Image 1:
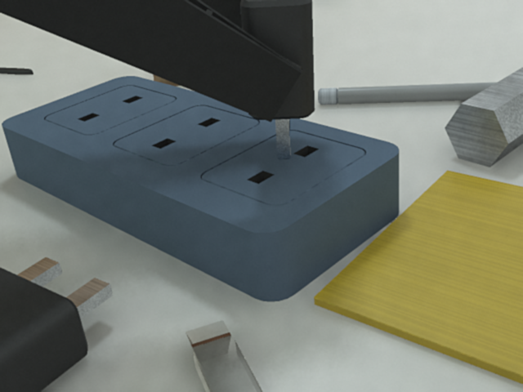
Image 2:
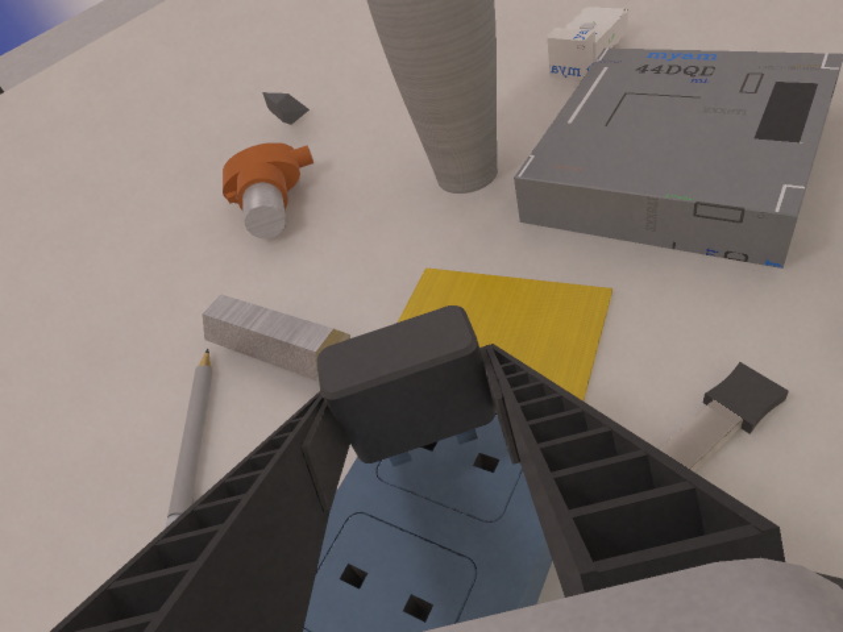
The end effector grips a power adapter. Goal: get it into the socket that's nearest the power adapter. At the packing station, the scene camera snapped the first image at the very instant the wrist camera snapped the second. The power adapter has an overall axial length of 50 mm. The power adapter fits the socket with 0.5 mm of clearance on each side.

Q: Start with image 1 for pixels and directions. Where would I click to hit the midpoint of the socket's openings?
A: (284, 163)
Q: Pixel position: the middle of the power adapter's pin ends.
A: (284, 140)
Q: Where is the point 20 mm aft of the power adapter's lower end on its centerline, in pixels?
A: (281, 82)
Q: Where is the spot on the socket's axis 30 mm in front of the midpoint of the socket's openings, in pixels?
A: (276, 74)
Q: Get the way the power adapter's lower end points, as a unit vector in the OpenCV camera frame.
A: [0.06, 0.87, 0.48]
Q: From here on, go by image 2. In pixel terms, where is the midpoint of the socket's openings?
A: (455, 452)
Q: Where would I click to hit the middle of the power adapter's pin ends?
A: (434, 448)
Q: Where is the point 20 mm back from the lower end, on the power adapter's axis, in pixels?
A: (420, 412)
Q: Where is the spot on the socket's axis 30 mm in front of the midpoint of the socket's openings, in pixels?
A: (436, 400)
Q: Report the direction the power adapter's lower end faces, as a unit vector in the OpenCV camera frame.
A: [0.23, 0.68, 0.70]
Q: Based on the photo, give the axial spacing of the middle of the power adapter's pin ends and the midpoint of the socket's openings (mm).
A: 5.3 mm
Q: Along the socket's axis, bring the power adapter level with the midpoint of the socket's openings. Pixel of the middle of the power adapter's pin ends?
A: (438, 456)
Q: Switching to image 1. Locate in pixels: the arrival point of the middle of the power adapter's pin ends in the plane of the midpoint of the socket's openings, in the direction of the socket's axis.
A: (285, 155)
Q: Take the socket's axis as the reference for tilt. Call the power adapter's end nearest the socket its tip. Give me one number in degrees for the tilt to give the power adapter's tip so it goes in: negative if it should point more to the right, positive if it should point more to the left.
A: -2°
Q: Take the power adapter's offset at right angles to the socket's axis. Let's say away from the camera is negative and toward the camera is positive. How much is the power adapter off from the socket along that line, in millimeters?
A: -5.9 mm
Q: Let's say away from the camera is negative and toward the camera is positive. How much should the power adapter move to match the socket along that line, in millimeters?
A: +5.9 mm
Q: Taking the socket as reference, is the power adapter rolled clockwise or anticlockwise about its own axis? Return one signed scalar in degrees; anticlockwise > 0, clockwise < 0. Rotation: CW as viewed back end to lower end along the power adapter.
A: 41
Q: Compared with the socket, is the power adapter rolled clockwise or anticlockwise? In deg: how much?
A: anticlockwise, 41°
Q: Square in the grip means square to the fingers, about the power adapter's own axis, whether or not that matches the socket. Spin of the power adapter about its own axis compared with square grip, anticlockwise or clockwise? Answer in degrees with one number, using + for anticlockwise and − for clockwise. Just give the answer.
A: 5
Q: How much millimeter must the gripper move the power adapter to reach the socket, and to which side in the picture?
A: 0.7 mm to the left
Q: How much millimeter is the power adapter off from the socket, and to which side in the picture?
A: 0.7 mm to the right
